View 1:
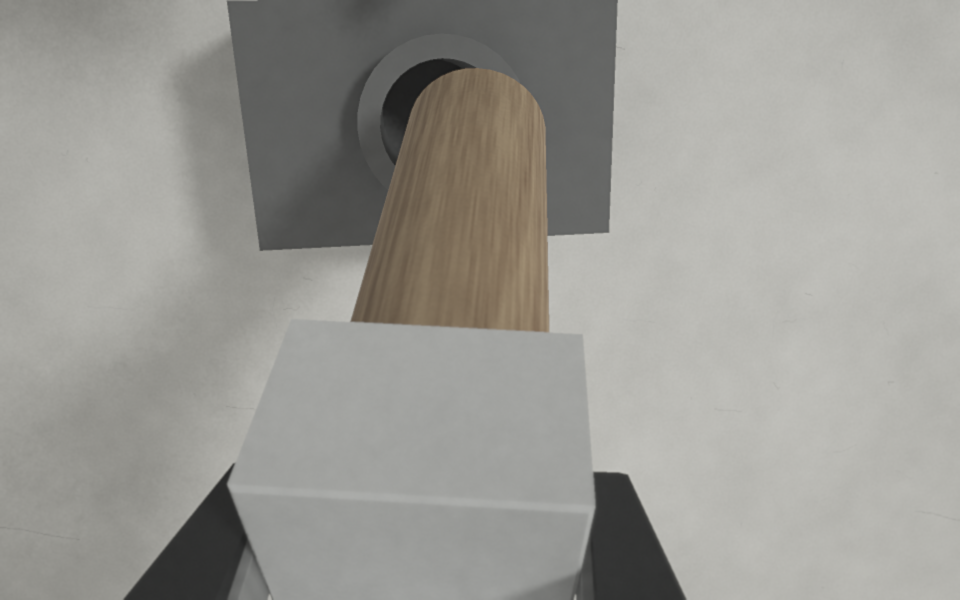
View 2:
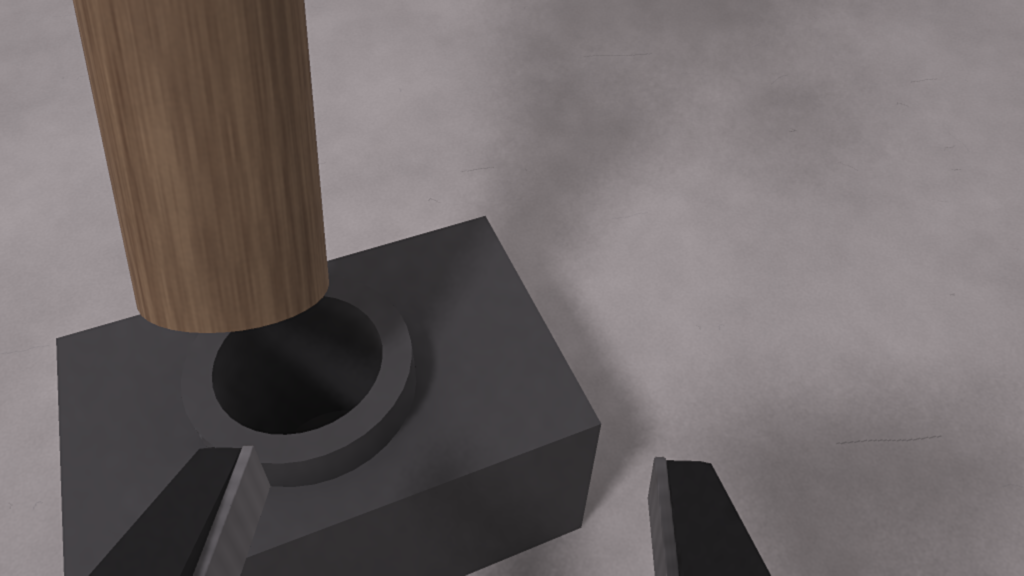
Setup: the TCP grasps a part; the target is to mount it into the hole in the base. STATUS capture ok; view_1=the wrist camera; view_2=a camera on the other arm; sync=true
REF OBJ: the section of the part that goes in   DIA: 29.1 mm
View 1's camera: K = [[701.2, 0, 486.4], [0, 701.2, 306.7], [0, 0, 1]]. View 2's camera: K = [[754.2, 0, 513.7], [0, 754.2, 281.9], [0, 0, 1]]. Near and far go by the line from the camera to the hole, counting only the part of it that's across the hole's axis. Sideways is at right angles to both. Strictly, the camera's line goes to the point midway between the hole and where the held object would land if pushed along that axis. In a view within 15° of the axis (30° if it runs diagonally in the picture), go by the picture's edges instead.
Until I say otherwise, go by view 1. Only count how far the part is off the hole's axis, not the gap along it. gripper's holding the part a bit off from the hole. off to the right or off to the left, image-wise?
to the right
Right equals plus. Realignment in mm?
-5 mm
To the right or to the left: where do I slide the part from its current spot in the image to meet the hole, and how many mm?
To the left, 5 mm
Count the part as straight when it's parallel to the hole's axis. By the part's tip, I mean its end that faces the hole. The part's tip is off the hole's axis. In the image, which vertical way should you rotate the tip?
Down
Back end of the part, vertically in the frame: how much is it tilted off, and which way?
22°, down
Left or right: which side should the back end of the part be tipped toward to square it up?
Right
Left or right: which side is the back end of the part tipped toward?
Left
